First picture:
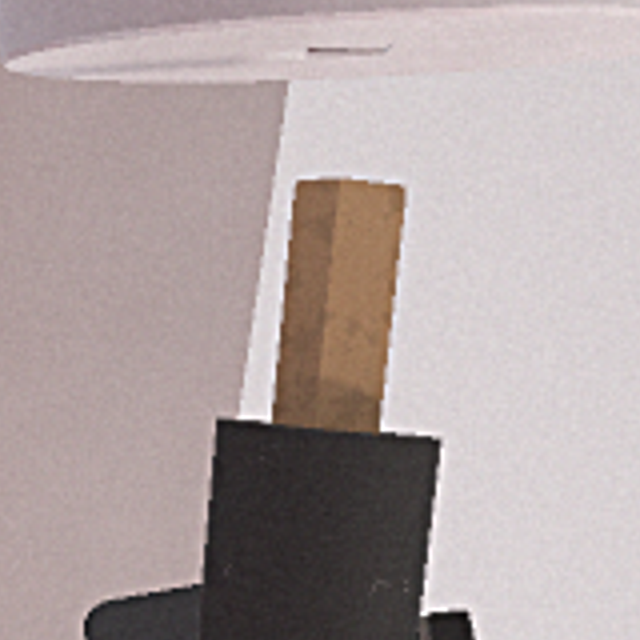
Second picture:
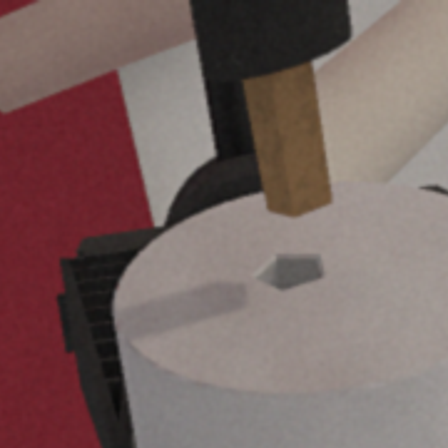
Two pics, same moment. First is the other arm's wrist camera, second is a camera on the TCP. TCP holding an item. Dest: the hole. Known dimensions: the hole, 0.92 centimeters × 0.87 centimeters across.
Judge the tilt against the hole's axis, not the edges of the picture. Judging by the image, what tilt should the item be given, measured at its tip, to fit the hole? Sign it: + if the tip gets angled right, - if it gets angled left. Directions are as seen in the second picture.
-7.1°
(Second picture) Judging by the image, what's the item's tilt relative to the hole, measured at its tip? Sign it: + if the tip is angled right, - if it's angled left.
7.1°
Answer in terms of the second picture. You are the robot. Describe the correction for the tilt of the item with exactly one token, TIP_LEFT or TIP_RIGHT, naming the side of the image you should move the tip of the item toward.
TIP_LEFT
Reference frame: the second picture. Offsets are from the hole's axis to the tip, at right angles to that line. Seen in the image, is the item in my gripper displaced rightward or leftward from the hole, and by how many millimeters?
Rightward, 2.0 mm
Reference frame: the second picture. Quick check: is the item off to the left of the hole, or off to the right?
It's off to the right.
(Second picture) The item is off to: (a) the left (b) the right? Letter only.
b
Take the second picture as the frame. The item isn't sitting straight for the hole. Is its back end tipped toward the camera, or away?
Away
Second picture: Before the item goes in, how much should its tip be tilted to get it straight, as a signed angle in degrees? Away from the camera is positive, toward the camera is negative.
+4.7°
